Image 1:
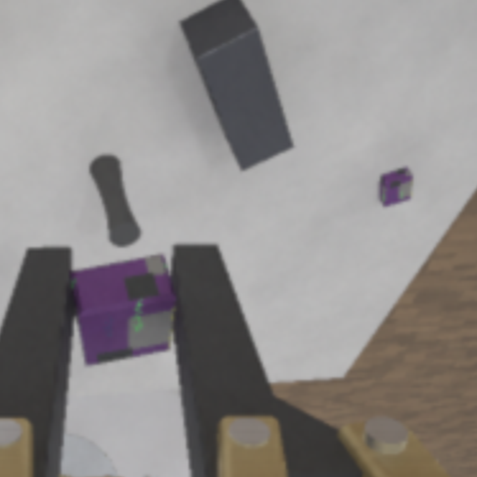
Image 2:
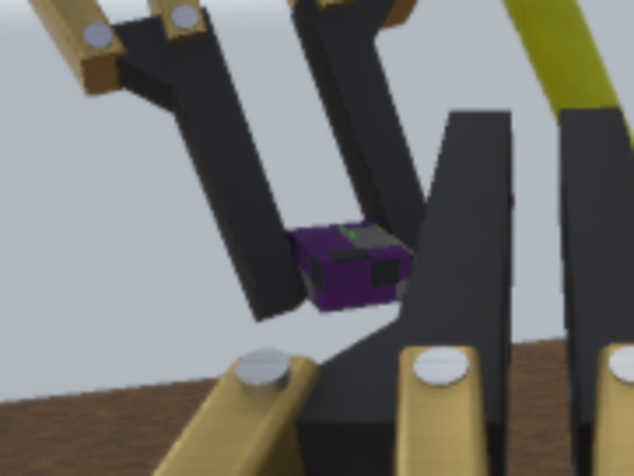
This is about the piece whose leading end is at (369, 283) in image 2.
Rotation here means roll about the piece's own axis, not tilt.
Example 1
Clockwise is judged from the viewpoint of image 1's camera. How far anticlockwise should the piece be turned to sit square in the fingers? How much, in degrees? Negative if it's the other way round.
-11
